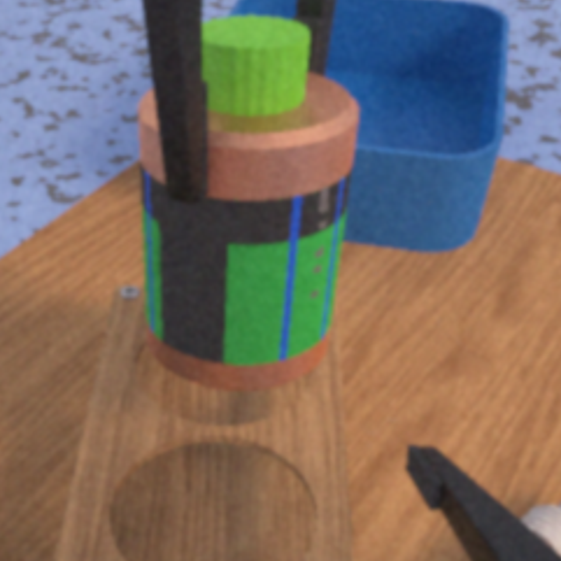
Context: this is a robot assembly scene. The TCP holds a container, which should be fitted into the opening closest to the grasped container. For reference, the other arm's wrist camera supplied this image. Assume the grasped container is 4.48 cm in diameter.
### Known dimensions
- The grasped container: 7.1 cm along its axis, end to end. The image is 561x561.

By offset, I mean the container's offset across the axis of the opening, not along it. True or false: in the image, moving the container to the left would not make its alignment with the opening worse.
True
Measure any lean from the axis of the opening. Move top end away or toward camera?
toward
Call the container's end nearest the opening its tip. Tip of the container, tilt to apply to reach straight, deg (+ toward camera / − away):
-7°
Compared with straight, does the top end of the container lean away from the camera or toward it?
away
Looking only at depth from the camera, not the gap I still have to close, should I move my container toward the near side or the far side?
Toward the far side.
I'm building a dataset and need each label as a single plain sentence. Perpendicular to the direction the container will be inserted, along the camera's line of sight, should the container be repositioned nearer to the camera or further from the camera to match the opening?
It should be repositioned further from the camera.
